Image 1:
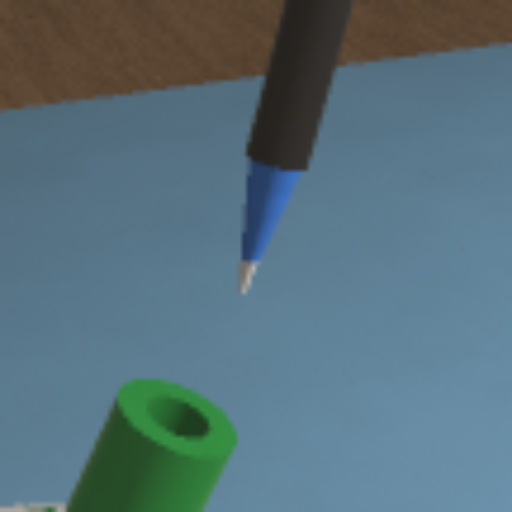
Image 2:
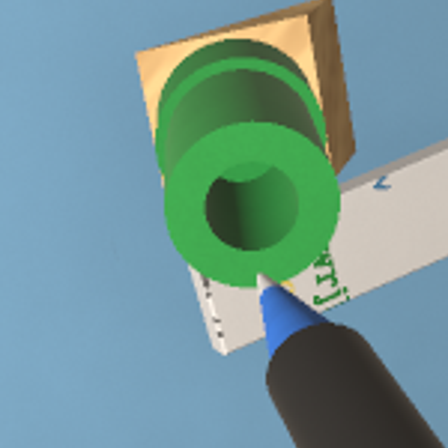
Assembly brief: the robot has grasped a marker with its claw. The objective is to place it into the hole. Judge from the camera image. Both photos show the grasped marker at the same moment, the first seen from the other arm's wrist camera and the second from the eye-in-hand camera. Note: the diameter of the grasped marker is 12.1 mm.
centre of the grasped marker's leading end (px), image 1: (241, 291)
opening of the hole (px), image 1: (178, 416)
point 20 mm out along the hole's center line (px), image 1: (216, 337)
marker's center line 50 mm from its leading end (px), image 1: (307, 43)
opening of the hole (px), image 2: (251, 206)
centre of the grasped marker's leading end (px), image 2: (261, 277)
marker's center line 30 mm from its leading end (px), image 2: (327, 383)
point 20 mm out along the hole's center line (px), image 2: (259, 250)
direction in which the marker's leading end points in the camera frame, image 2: [-0.07, -0.40, 0.91]
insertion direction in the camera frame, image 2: [0.11, -0.37, 0.92]
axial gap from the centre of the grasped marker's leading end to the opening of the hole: 32 mm
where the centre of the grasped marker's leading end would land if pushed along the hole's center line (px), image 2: (248, 204)
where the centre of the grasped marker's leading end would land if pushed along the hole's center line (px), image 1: (179, 418)

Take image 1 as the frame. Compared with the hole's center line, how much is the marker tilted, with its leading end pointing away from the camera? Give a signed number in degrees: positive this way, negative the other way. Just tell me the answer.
-2

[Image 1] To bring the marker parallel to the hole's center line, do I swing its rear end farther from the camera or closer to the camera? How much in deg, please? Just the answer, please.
closer, 2°

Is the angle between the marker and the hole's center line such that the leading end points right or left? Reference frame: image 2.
left

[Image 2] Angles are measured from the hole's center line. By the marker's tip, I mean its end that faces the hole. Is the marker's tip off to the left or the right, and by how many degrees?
The left, 10°
